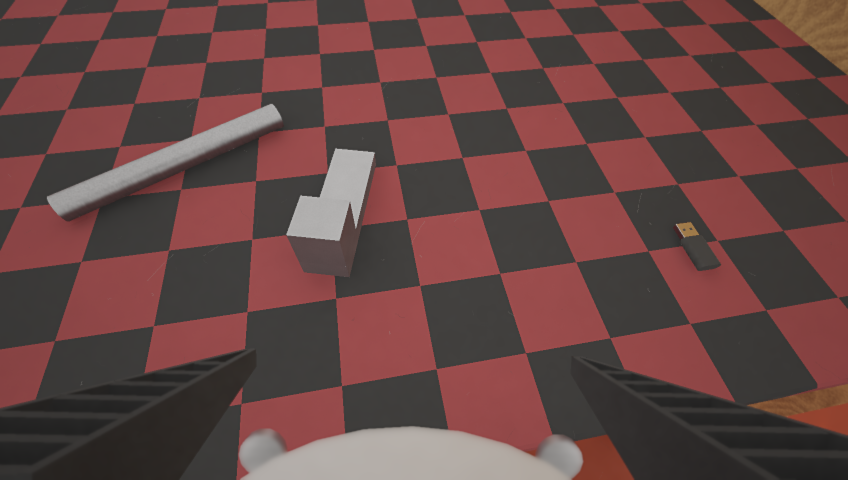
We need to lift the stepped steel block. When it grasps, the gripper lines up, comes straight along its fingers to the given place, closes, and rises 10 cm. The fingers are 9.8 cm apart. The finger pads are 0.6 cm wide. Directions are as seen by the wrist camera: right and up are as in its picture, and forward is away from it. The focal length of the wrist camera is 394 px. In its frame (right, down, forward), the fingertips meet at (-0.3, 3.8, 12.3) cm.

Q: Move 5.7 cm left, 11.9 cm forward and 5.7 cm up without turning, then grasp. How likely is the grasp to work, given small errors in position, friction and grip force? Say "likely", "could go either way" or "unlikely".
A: likely

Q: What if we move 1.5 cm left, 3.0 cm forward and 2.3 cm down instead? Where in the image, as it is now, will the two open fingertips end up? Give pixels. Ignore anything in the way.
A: (250, 393) and (503, 399)

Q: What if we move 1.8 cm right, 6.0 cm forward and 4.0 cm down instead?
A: (350, 405) and (561, 410)

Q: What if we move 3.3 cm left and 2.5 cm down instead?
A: (148, 438) and (464, 445)

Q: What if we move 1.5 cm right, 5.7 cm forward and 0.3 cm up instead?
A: (342, 313) and (557, 318)

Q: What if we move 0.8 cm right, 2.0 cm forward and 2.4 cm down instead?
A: (302, 408) and (572, 413)

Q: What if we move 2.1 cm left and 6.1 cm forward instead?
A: (267, 318) and (478, 323)

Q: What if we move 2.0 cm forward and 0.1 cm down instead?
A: (280, 344) and (550, 350)

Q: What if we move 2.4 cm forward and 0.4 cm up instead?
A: (283, 328) and (547, 335)
